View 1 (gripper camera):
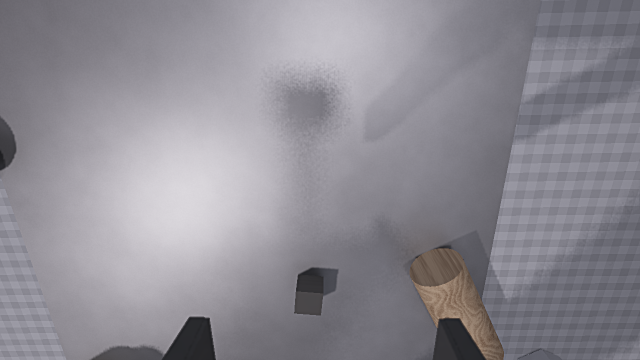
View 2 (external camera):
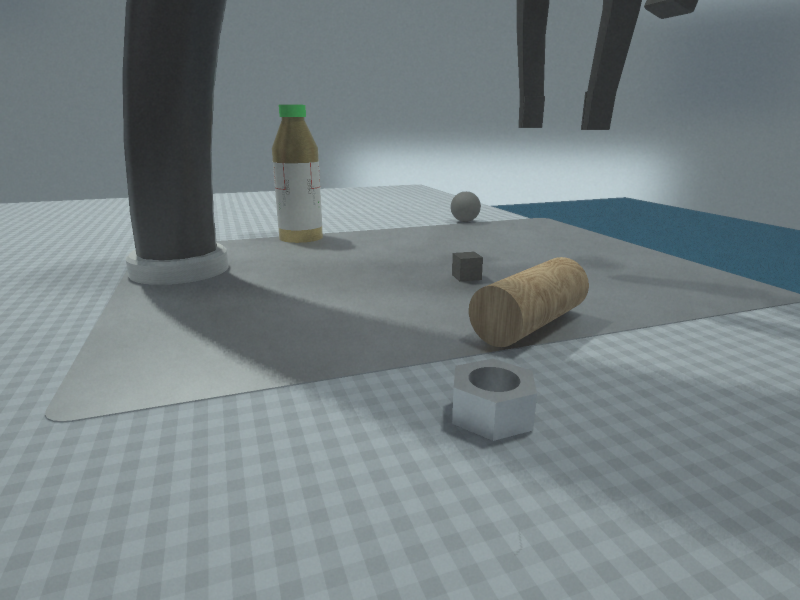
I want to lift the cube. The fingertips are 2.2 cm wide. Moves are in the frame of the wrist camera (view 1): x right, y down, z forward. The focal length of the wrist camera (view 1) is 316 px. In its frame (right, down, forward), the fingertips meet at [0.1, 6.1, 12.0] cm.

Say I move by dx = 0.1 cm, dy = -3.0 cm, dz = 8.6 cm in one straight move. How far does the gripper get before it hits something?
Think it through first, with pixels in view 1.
Path of the gripper's tip: [323, 339] to [323, 227]
Height above the table: 13.1 cm to 4.1 cm
Nothing is in the way.
Answer: All the way

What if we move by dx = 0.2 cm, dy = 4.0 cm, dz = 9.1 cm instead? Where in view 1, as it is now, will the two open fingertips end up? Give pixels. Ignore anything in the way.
[262, 330] and [388, 331]

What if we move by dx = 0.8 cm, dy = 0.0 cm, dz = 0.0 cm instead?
[233, 339] and [455, 340]

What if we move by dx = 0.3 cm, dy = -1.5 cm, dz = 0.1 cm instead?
[221, 299] and [440, 300]

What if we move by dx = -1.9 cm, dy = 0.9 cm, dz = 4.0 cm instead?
[201, 317] and [367, 317]
